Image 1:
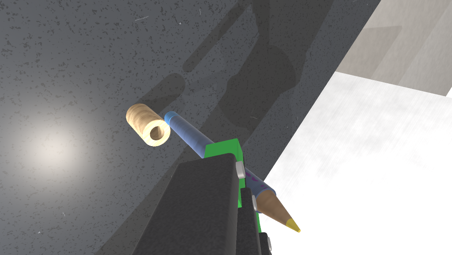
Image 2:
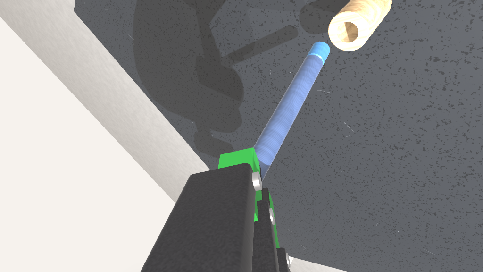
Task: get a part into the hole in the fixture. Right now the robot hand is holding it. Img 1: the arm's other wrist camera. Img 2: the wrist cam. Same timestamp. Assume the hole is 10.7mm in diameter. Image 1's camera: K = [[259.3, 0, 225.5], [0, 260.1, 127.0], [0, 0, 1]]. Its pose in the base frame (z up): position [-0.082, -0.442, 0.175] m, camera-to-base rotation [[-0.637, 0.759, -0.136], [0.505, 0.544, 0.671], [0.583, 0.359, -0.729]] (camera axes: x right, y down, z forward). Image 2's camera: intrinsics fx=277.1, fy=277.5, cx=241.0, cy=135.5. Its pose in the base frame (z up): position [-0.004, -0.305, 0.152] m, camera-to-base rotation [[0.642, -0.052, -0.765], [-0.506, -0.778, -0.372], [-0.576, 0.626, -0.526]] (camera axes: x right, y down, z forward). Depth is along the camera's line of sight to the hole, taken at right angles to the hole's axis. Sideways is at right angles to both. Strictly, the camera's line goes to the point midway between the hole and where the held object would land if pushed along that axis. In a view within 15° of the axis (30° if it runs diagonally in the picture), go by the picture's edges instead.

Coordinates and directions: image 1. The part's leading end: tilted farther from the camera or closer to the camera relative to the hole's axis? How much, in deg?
farther, 9.1 degrees
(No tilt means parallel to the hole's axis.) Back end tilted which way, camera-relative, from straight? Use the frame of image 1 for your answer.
Toward the camera.
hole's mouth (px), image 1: (157, 133)
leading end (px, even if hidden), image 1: (170, 117)
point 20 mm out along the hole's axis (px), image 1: (169, 145)
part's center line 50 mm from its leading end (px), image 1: (198, 142)
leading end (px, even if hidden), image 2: (321, 48)
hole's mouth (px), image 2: (347, 32)
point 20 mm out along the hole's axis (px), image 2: (330, 51)
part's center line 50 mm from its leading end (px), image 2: (285, 114)
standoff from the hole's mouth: 3.4 mm
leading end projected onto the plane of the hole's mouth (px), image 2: (324, 45)
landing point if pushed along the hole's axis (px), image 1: (168, 115)
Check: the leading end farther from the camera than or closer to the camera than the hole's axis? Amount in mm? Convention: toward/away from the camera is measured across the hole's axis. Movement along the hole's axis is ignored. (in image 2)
farther, 13.7 mm
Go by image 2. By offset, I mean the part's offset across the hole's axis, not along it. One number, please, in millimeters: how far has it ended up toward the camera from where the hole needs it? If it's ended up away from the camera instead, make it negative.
-13.7 mm
